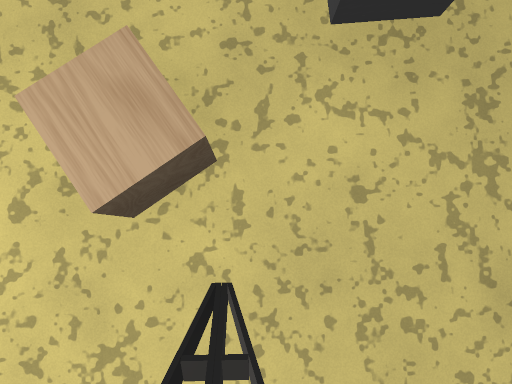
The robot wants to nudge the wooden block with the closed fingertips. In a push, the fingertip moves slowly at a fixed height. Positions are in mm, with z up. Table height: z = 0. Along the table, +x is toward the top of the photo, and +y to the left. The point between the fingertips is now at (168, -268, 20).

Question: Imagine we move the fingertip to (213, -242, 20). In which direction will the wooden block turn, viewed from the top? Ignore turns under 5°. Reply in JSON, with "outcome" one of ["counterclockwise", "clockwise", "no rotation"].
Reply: {"outcome": "no rotation"}

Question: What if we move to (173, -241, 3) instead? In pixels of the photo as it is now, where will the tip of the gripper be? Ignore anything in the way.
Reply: (159, 272)
